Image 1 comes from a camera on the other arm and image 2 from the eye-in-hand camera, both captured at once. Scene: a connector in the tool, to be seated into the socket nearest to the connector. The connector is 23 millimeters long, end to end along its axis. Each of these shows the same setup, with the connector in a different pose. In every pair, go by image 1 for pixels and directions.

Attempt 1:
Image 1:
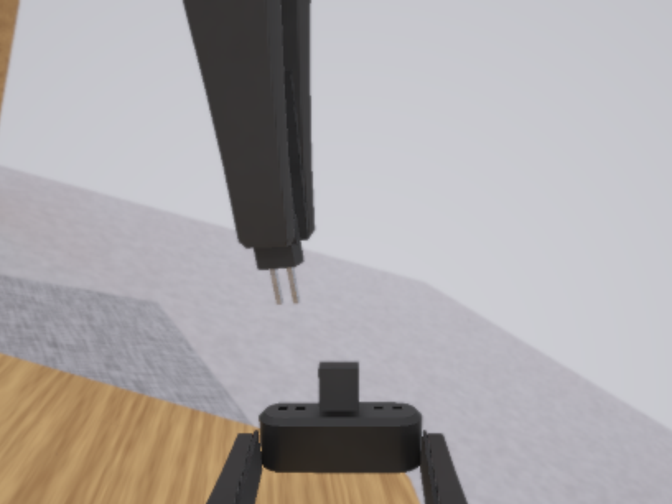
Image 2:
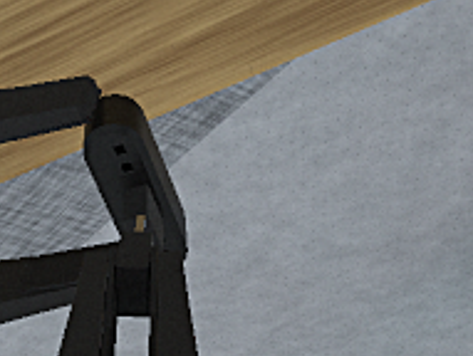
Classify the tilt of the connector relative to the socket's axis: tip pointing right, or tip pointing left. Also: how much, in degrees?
8° right
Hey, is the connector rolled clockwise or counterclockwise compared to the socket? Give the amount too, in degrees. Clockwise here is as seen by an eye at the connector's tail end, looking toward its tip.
19° clockwise
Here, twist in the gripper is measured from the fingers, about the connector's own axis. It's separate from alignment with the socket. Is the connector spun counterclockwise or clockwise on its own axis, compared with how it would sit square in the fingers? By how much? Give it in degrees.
0°
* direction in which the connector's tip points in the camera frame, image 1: [0.16, 0.91, 0.38]

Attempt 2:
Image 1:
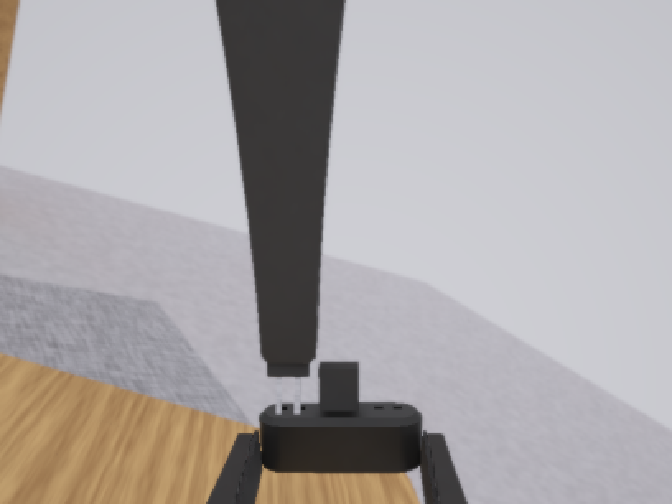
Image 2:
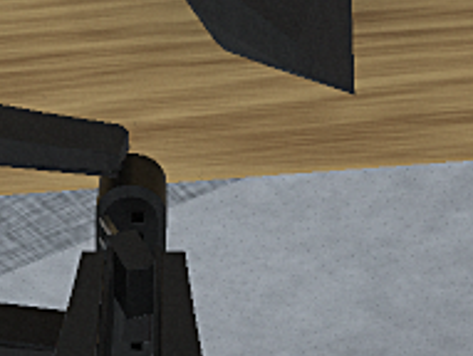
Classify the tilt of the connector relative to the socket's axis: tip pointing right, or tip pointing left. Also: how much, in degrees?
3° left
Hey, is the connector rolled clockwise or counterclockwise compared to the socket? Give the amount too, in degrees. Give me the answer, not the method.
2° counterclockwise
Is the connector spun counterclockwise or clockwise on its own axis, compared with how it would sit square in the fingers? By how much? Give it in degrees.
0°
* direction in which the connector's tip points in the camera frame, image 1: [-0.01, 1.00, -0.01]

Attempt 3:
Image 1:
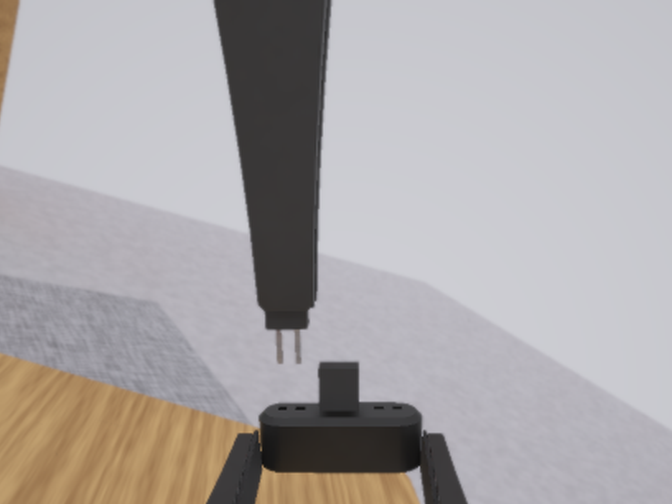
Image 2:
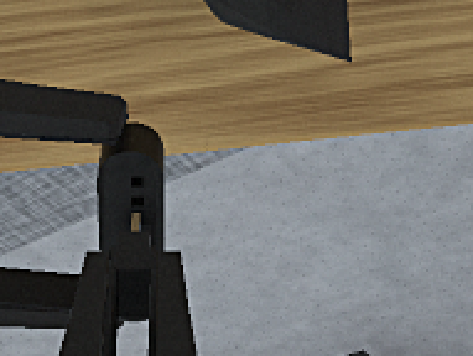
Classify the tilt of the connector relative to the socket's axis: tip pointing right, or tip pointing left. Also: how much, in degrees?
0°
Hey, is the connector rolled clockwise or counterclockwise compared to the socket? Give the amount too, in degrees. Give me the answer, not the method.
0°
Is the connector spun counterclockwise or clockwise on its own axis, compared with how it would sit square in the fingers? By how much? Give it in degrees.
0°
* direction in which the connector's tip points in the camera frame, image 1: [0.01, 0.93, 0.36]

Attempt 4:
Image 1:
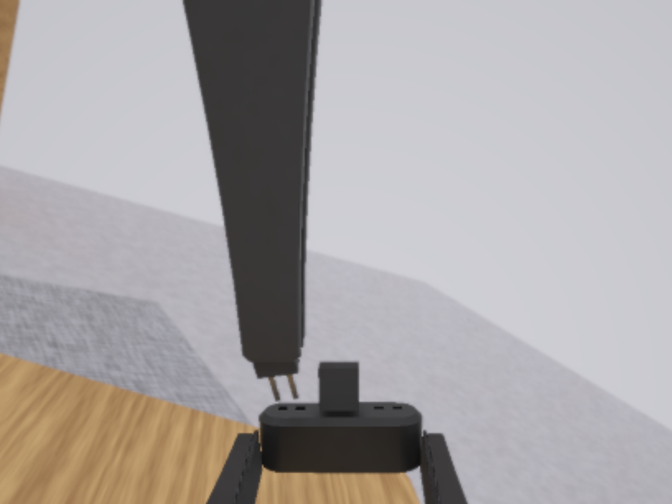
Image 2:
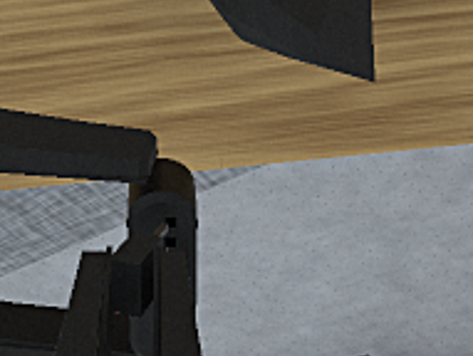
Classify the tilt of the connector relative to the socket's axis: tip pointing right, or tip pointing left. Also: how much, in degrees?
10° right
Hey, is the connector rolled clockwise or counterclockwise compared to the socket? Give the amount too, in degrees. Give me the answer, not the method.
0°
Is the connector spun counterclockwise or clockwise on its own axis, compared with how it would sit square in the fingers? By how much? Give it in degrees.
1° clockwise
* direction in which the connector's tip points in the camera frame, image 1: [0.17, 0.76, 0.63]

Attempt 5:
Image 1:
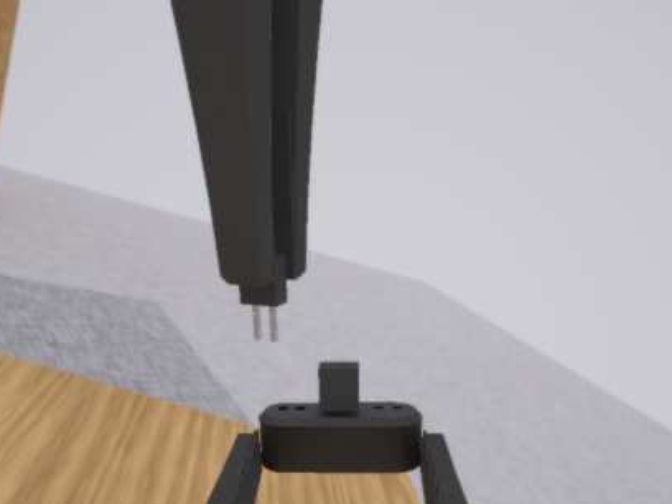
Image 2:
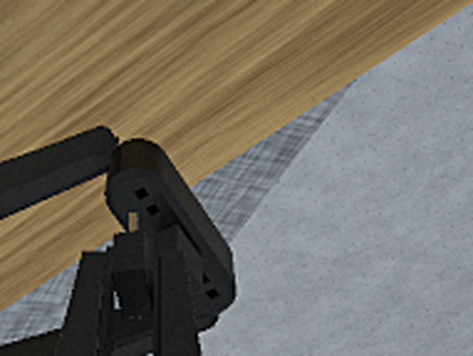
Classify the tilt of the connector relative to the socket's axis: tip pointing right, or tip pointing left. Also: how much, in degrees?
0°
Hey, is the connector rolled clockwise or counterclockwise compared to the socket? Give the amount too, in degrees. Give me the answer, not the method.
20° clockwise
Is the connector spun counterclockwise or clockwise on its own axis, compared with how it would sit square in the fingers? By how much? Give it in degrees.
10° counterclockwise
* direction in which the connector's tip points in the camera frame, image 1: [0.01, 0.93, 0.36]

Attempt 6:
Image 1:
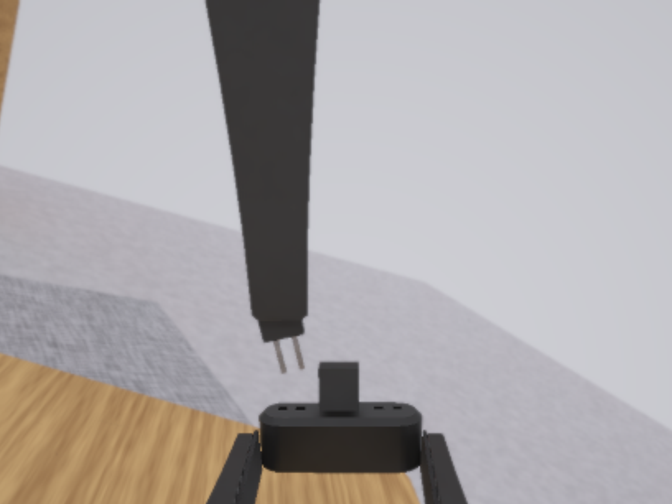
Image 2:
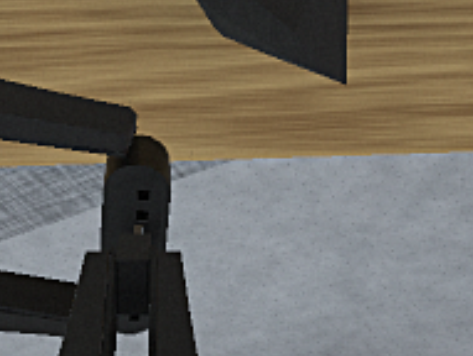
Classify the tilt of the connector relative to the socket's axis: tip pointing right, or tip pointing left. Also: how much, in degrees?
11° right
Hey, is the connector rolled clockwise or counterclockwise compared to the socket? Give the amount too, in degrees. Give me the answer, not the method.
5° counterclockwise
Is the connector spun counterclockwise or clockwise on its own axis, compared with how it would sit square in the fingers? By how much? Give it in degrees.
0°
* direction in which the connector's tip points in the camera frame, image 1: [0.21, 0.90, 0.38]
